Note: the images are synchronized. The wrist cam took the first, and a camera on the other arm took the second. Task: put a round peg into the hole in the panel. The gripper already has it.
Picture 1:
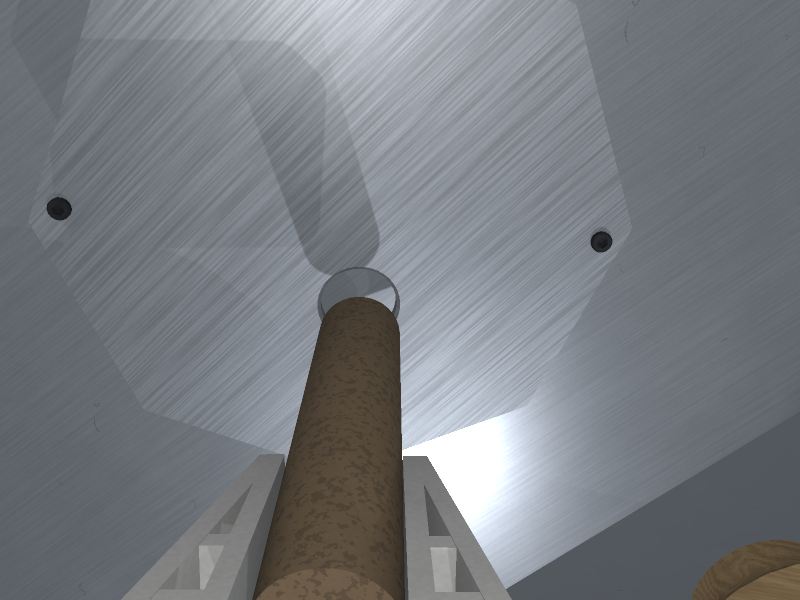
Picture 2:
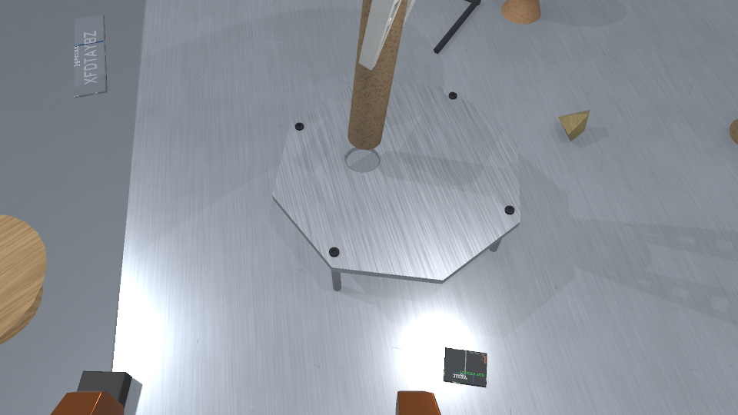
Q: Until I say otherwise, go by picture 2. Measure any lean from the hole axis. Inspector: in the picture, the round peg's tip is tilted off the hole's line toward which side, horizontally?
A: Left
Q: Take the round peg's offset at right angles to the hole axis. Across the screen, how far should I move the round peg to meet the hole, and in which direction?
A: 1.0 mm to the left
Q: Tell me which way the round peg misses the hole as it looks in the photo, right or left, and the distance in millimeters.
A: Right, 1.0 millimeters
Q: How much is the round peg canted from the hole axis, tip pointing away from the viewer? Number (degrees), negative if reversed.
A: -1.9
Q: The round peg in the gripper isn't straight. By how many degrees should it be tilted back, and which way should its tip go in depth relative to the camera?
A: 1.9°, tip away from the camera
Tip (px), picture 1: (359, 334)
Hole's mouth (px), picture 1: (358, 305)
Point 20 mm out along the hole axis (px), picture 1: (361, 340)
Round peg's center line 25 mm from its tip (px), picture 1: (354, 381)
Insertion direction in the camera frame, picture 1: [-0.08, -0.40, 0.91]
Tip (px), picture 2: (364, 136)
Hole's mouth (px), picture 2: (362, 157)
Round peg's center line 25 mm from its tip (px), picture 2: (369, 104)
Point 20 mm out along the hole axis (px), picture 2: (362, 135)
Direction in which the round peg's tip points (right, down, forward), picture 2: [-0.11, 0.56, 0.82]
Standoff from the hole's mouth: 19.0 mm
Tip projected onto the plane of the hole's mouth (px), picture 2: (364, 157)
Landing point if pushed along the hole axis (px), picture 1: (357, 301)
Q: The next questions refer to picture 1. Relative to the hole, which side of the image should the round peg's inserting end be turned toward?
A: Left
